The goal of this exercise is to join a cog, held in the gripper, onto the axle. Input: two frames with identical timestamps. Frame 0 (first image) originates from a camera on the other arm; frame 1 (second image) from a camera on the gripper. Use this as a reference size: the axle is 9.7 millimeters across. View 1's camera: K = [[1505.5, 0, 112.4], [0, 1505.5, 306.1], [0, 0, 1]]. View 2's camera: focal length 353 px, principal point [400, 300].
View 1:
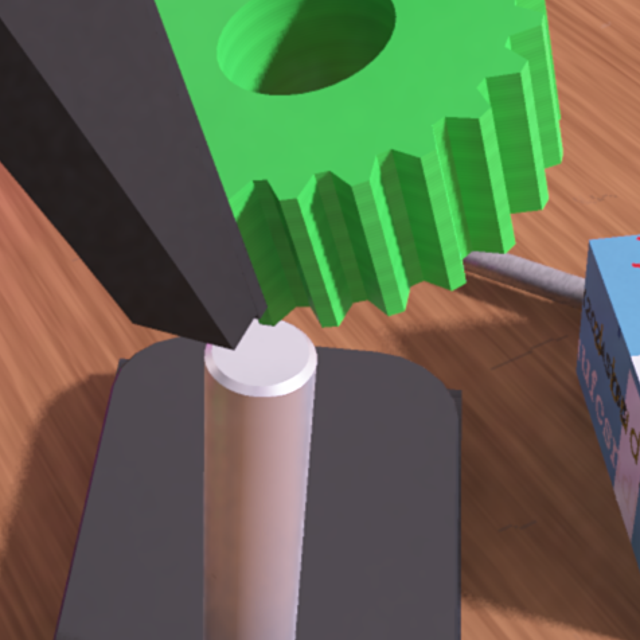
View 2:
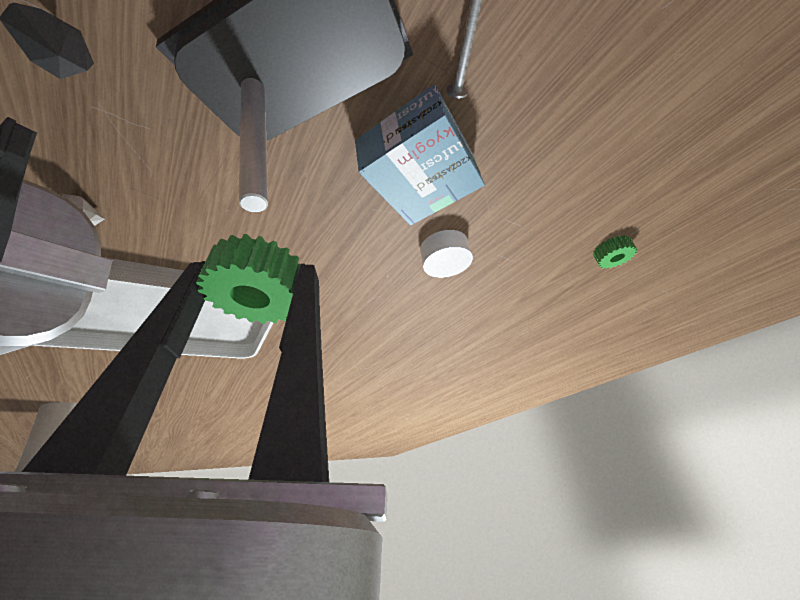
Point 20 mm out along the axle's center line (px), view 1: [268, 169]
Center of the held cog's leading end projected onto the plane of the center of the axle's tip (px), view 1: [323, 376]

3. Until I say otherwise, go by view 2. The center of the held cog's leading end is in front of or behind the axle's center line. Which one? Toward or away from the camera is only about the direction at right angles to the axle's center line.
Behind

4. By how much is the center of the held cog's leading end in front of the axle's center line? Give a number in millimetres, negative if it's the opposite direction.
-6
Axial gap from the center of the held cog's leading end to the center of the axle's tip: 23 mm
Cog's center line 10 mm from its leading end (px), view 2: [252, 291]

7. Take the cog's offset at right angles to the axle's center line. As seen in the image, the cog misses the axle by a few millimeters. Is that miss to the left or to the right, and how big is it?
To the right, 2 mm

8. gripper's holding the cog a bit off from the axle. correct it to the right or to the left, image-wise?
to the left
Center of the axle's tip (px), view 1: [260, 350]

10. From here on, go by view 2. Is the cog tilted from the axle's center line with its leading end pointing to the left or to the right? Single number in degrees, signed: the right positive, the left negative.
15
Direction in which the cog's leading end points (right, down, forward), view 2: [0.03, -0.81, 0.59]
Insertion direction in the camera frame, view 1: [0.04, 0.72, 0.69]
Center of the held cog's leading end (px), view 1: [341, 162]
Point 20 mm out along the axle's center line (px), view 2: [253, 251]
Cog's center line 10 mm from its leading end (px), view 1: [312, 61]
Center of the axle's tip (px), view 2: [253, 204]
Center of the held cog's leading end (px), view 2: [260, 268]
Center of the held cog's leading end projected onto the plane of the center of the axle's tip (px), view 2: [259, 215]

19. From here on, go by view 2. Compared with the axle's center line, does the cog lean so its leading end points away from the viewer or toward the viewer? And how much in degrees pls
7° away

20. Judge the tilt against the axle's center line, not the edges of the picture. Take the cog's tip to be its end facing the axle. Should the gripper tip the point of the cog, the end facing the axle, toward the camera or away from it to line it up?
Toward the camera
